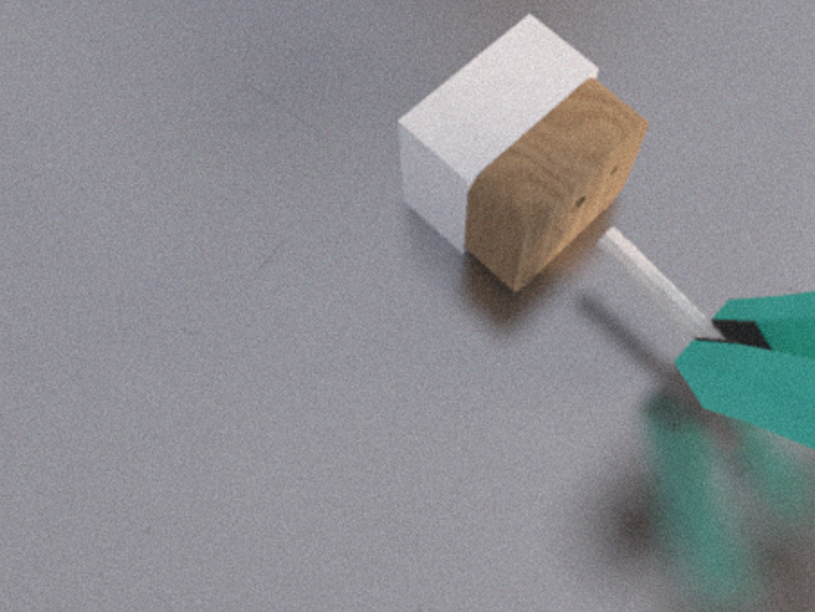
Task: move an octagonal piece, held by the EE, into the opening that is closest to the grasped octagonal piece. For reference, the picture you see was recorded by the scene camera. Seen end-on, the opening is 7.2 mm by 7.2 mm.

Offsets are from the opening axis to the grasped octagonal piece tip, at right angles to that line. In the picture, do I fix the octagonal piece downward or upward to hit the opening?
Fix it upward in the picture.
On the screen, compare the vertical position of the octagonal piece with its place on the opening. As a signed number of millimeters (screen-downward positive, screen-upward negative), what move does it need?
-1 mm
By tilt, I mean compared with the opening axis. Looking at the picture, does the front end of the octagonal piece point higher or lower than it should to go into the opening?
higher
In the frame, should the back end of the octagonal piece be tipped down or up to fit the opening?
up
